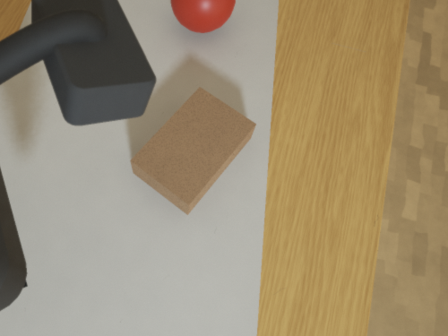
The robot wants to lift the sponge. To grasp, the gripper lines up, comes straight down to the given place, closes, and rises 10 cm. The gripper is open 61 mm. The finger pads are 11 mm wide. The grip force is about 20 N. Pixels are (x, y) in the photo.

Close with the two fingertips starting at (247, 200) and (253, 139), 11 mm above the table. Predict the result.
A finger hits the sponge on the way in.
